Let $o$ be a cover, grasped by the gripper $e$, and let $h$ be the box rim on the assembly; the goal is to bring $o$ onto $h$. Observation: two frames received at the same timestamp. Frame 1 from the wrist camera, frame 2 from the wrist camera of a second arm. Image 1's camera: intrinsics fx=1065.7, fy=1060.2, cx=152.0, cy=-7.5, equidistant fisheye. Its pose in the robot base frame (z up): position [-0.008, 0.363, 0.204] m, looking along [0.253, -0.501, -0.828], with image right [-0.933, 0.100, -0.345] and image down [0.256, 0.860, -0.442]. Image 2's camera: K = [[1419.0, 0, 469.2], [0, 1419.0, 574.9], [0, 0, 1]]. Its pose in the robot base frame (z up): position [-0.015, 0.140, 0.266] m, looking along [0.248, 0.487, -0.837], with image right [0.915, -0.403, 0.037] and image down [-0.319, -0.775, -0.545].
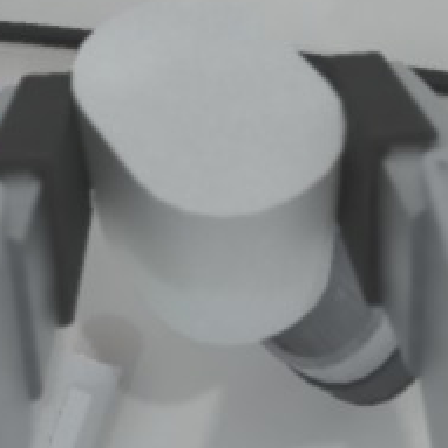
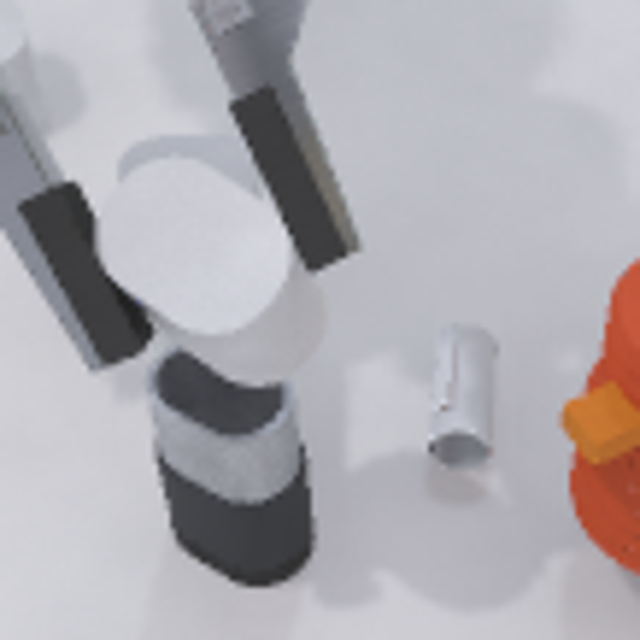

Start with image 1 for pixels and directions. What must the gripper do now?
Tilt the cover's back end 15° left and 19° toward the bottom of the picture, pivoting on its leading end. Twist it 4° counterclockwise, as seen from its back end. Move the cover 6 mm right and 1 mm toward the bottom of the picture. Then slide it straight on.
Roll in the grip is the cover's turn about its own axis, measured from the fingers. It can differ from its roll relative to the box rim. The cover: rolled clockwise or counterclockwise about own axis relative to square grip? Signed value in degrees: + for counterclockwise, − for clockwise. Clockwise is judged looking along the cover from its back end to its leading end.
30
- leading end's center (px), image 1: (212, 236)
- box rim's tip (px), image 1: (294, 275)
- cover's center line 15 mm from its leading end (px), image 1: (208, 168)
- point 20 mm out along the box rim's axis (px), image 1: (261, 245)
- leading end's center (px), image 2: (239, 306)
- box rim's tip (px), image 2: (219, 388)
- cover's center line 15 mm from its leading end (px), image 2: (216, 275)
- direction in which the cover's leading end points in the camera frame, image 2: [0.11, 0.17, 0.98]
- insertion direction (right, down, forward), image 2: [-0.04, 0.55, 0.84]
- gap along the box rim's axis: 22 mm
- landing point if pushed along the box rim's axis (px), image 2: (251, 386)
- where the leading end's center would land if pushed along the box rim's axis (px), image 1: (255, 271)
